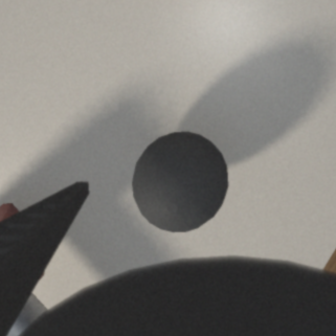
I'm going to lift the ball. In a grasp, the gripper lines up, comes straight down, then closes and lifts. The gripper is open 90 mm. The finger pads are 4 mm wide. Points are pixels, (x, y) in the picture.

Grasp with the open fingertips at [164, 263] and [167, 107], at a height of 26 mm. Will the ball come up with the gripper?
Yes
